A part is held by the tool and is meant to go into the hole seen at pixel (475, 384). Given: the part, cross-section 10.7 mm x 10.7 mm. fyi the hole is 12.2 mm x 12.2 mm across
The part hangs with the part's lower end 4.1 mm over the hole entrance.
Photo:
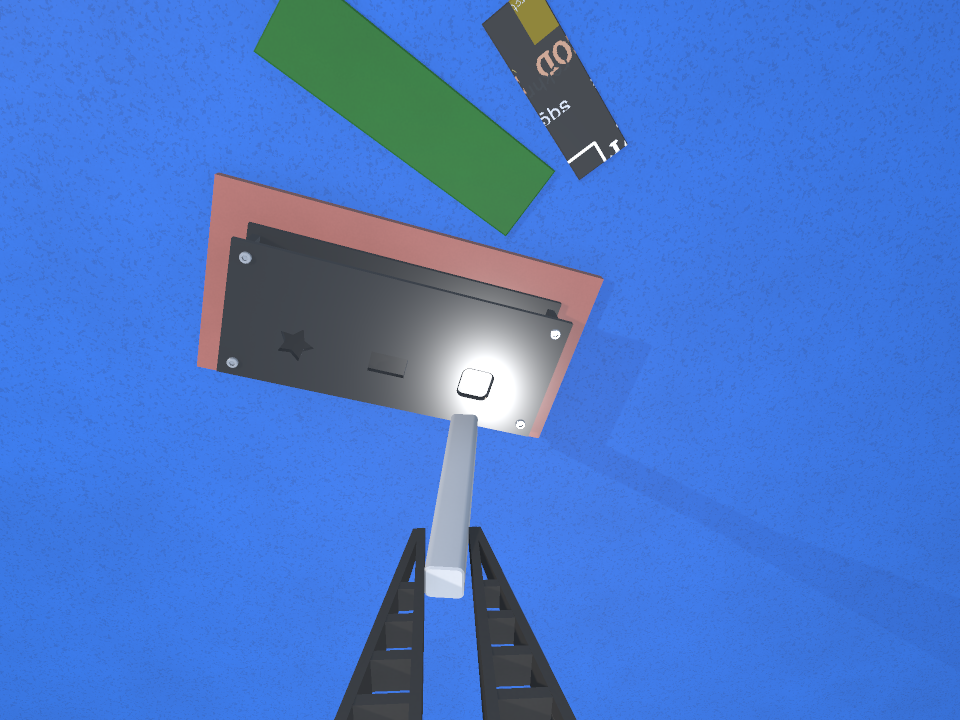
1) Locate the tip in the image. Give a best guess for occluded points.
(464, 425)

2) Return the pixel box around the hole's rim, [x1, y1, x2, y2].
[456, 368, 494, 400]

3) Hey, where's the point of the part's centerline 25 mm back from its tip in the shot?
(460, 458)

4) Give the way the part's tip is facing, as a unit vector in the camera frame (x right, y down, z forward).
[0.06, -0.39, 0.92]

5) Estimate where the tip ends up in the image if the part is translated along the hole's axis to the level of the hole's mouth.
(463, 419)

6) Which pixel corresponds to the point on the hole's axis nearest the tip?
(476, 389)

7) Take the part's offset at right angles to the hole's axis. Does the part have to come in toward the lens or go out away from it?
in

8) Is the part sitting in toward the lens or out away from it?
out

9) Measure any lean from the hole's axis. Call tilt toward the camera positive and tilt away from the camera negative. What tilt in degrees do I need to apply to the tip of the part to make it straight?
+5°

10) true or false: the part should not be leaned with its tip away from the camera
true

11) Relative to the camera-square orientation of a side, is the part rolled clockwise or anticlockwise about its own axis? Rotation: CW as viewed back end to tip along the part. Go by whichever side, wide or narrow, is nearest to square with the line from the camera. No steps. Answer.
Anticlockwise

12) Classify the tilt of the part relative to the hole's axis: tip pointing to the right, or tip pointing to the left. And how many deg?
6 degrees right

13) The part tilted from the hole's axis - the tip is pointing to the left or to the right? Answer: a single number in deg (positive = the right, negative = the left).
6

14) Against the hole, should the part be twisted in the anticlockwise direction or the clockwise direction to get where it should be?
clockwise

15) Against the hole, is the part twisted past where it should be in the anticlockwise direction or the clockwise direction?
anticlockwise

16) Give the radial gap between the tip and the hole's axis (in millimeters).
17
